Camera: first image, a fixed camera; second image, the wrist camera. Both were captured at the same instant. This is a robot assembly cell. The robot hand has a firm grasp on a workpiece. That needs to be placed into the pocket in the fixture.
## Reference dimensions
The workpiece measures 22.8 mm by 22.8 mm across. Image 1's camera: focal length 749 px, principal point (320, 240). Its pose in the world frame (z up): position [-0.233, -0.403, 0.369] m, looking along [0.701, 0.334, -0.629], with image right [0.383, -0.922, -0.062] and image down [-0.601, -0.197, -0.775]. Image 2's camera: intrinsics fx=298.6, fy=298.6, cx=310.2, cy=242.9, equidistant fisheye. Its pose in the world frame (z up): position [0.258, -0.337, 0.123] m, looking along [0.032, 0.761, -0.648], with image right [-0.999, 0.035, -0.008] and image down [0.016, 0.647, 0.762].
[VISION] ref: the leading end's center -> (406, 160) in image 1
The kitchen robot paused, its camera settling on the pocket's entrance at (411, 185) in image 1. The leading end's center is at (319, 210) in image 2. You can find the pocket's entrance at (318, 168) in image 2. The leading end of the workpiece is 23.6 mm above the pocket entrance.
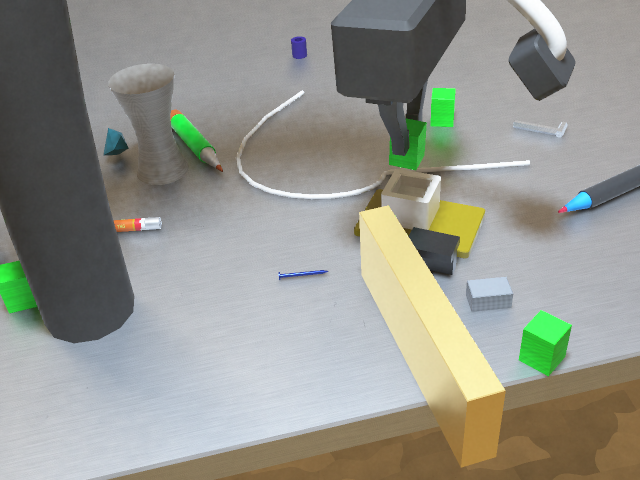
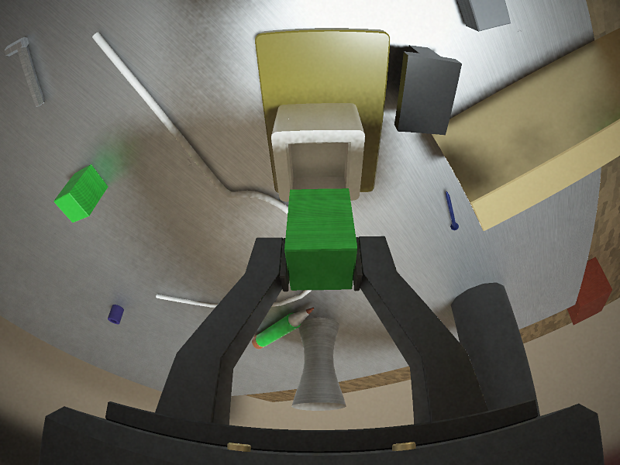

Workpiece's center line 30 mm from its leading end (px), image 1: (408, 128)
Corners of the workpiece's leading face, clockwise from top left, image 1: (398, 150), (423, 156), (415, 170), (389, 165)
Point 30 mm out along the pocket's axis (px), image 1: (412, 154)
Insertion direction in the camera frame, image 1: [0.06, 0.77, 0.63]
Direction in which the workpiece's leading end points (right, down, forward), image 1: [0.03, 0.76, 0.65]
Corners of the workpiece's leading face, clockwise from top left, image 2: (291, 189), (347, 188), (344, 228), (295, 229)
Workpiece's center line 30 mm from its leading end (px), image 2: (321, 267)
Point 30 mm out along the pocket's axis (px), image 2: (319, 213)
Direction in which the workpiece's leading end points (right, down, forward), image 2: [0.00, -0.74, 0.68]
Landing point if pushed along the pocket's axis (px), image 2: (319, 175)
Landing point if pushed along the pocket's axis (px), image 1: (406, 184)

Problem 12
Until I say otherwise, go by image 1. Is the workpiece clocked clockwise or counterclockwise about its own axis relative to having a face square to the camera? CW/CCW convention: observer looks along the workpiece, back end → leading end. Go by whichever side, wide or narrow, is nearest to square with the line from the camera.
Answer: Clockwise

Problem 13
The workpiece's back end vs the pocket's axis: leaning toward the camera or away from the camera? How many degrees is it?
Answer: Toward, 1°

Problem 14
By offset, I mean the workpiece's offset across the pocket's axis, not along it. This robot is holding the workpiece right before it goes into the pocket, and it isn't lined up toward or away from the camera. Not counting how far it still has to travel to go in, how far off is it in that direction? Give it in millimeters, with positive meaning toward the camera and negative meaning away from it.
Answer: -1.2 mm

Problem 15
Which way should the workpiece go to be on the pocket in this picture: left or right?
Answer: right
